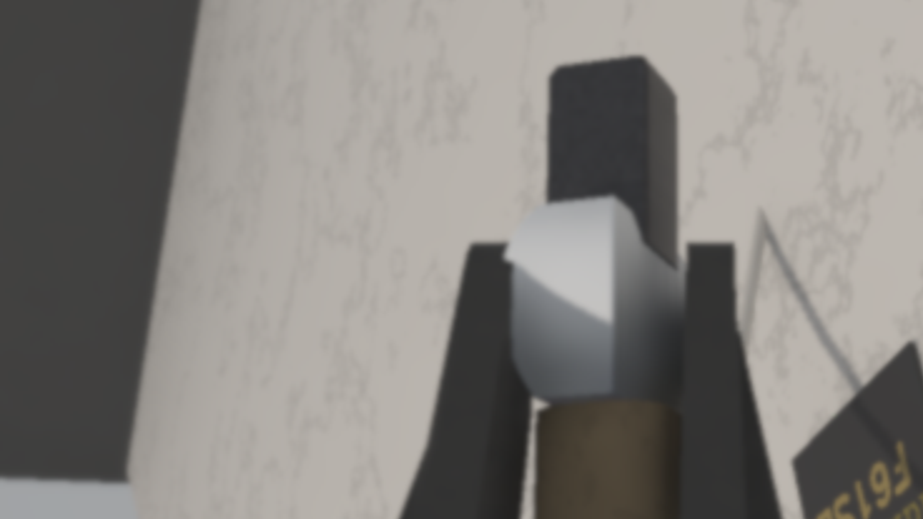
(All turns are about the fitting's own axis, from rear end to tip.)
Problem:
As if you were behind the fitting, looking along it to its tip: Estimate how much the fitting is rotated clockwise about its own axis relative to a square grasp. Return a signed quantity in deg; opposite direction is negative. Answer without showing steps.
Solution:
-17
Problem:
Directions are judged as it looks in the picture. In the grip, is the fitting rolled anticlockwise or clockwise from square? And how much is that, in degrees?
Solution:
Anticlockwise, 17°
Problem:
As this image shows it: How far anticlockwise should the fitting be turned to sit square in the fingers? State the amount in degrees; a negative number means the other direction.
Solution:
-17
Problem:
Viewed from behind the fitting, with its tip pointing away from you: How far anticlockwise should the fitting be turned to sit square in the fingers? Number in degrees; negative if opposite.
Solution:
-17
